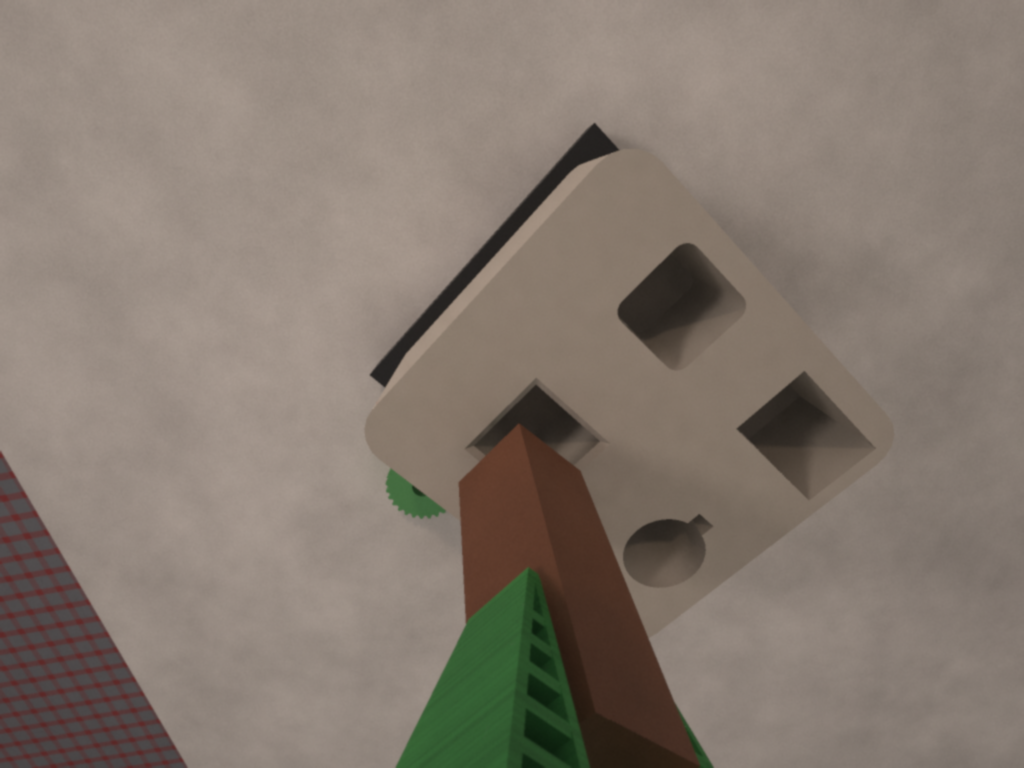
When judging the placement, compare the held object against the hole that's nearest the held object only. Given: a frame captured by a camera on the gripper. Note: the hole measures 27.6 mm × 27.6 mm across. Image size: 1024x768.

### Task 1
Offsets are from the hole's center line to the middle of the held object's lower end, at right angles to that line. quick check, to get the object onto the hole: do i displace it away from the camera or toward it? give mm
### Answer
toward the camera, 5.1 mm

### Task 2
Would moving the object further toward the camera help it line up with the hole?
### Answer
Yes

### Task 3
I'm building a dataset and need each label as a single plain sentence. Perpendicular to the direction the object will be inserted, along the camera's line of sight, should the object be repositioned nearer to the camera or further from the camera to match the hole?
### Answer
It should be repositioned nearer to the camera.

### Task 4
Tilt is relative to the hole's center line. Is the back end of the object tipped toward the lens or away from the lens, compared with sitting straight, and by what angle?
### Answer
Away from the lens, 7°

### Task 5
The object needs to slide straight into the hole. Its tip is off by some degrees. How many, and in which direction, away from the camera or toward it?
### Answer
7 degrees, toward the camera.

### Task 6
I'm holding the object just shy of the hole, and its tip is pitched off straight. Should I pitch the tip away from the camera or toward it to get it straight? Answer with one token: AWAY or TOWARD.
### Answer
AWAY

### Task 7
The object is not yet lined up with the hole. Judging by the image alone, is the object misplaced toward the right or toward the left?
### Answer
Toward the left

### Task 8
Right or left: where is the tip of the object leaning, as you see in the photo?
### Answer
left
